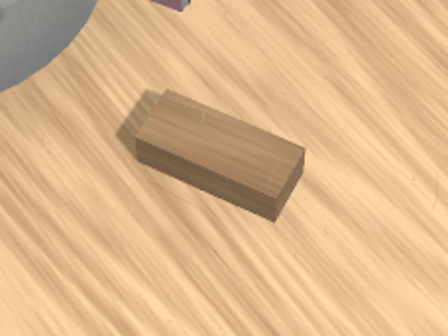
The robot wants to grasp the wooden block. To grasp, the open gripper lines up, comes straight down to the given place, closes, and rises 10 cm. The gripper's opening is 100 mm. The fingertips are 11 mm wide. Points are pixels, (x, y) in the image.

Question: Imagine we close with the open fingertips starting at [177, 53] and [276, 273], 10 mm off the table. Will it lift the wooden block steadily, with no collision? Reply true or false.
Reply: true
